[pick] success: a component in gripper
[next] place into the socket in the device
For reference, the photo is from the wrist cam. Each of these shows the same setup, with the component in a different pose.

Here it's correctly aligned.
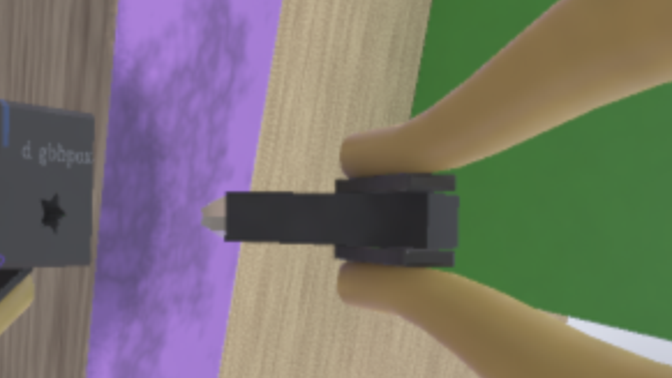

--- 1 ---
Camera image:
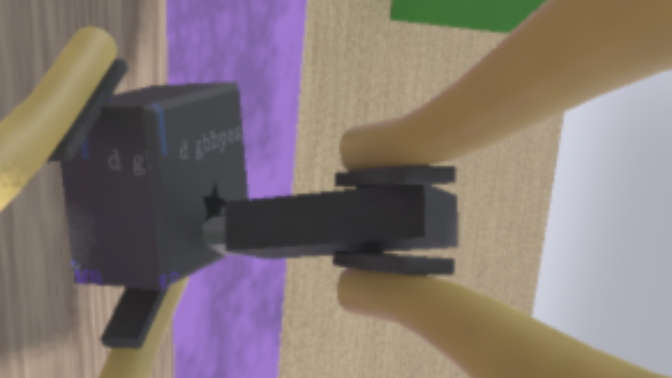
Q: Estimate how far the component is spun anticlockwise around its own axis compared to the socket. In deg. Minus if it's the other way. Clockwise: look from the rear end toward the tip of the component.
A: -21
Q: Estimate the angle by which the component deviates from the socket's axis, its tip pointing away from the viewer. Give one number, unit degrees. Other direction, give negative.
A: 1
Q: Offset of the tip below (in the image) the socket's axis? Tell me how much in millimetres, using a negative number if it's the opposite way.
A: 4

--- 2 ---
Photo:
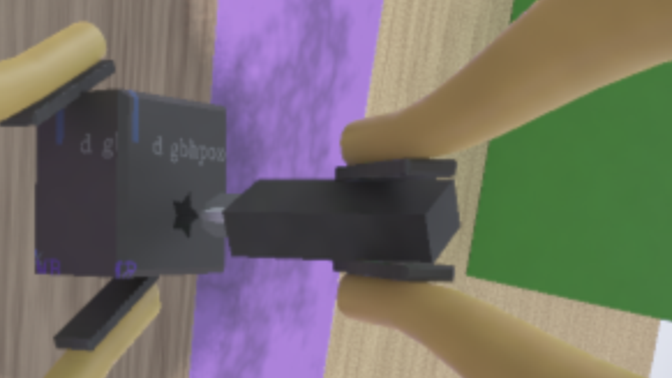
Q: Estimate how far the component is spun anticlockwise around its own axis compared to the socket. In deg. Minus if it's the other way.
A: 25
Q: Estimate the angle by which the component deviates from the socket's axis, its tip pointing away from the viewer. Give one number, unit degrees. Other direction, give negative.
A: -4
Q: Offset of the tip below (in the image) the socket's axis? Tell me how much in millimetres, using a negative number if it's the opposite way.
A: 0

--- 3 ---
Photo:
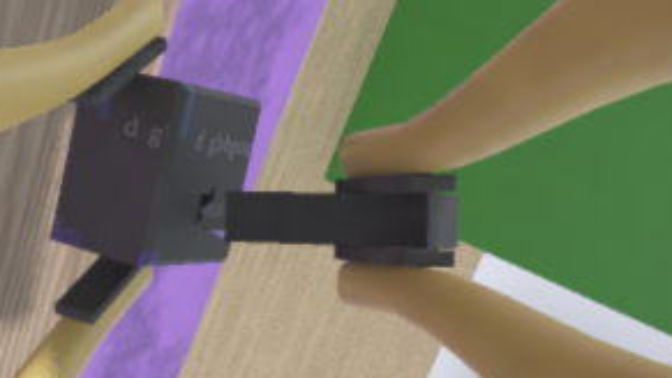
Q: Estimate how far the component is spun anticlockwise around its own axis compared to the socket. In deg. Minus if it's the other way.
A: 0
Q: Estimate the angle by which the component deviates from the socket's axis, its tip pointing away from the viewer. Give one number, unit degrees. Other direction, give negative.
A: 5
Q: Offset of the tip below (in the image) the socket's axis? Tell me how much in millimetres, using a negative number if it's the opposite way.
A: 1

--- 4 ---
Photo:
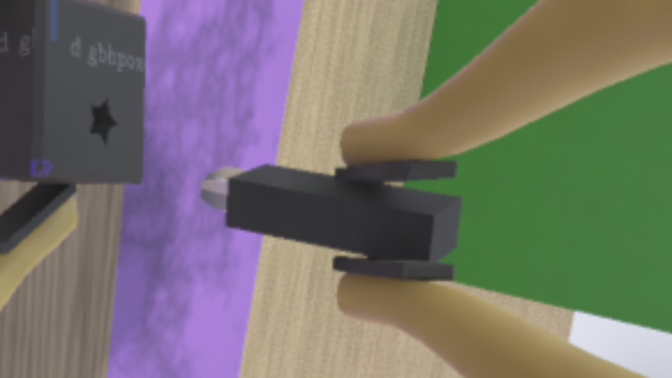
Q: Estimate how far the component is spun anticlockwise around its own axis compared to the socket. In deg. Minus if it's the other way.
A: 13
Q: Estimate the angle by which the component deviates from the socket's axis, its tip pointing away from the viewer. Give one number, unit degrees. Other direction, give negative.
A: -3
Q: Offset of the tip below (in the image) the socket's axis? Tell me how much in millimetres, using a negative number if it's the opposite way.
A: 10

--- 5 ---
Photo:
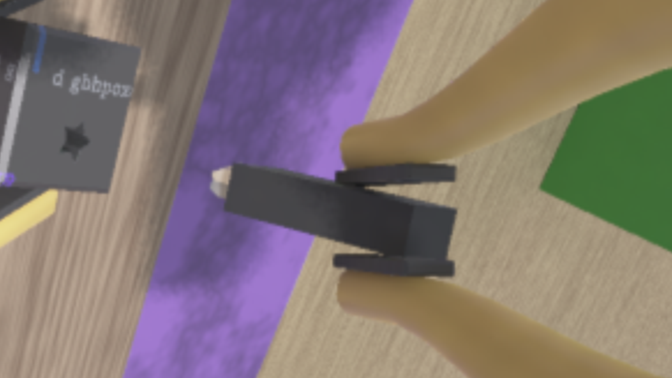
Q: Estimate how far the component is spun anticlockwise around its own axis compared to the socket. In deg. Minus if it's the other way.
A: 0
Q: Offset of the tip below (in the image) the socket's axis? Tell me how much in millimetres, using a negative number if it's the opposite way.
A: -1

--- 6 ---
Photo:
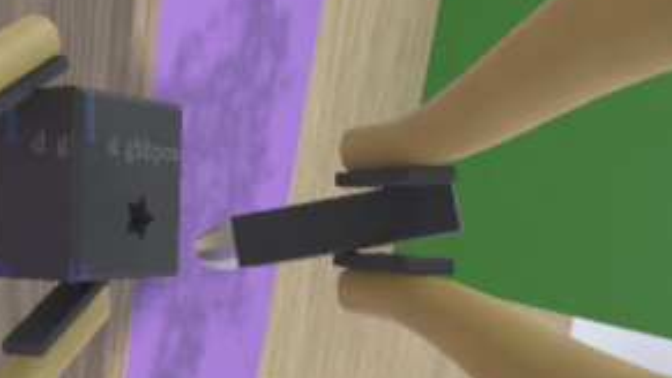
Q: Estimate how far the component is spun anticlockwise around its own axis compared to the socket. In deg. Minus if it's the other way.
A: 0
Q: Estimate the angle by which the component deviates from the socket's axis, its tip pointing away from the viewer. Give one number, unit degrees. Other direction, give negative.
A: -17
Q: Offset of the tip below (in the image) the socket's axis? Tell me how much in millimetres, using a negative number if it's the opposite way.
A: 4

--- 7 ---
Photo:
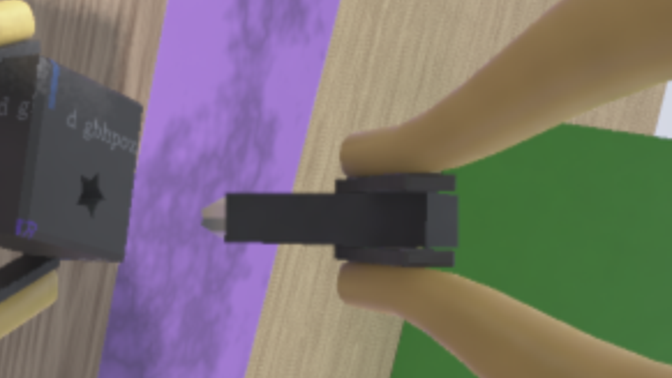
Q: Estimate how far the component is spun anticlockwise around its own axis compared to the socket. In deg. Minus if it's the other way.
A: 10
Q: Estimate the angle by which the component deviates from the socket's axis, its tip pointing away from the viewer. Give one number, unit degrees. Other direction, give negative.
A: 1
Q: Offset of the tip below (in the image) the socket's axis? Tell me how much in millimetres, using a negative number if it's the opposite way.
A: 3
